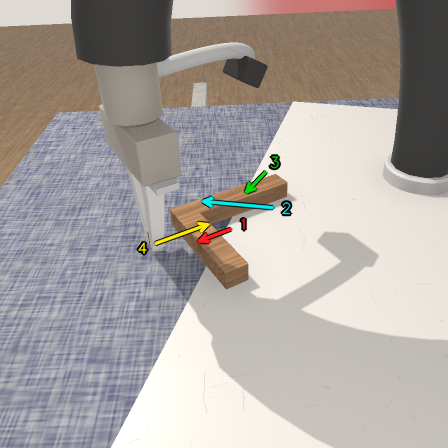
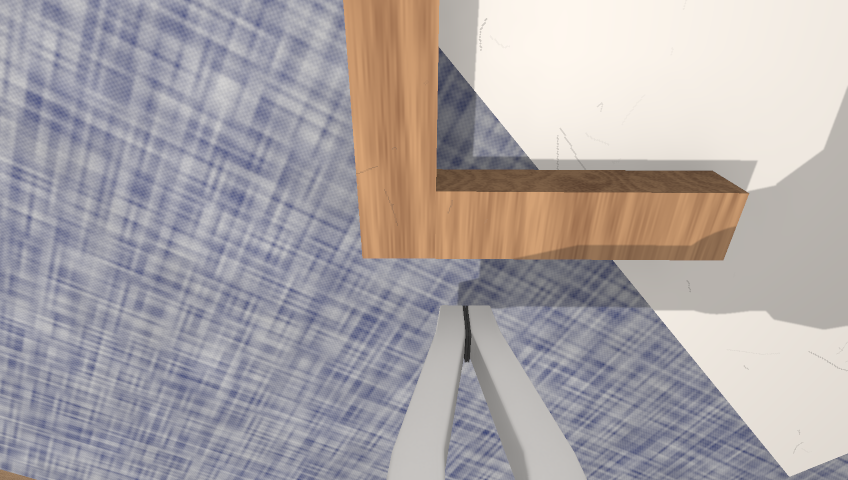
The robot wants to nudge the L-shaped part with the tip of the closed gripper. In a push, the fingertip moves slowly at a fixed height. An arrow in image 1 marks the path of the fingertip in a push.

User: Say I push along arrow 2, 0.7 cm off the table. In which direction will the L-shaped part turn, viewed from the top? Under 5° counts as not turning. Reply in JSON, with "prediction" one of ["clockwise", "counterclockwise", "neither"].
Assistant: {"prediction": "counterclockwise"}
